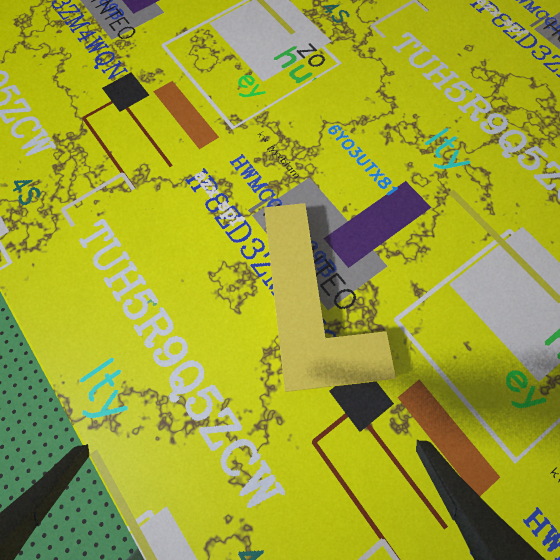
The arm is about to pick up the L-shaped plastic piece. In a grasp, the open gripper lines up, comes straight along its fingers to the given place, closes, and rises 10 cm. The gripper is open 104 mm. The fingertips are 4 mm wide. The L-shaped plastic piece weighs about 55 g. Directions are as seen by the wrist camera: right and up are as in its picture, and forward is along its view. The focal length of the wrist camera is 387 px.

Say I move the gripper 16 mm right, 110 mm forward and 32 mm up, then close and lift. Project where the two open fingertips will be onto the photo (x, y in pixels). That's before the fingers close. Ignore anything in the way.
[205, 315] and [378, 313]

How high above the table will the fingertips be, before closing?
7 mm

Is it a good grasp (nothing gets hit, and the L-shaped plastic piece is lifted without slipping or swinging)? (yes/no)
yes

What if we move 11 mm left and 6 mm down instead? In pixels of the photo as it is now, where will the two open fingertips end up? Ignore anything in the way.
[55, 467] and [382, 463]
